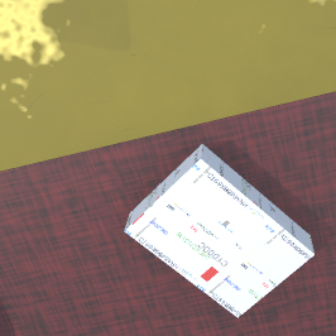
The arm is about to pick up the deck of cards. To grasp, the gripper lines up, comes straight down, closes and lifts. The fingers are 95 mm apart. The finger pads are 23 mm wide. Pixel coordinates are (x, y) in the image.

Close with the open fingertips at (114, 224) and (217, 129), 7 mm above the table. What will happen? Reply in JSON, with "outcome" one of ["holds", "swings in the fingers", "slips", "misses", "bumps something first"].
{"outcome": "holds"}
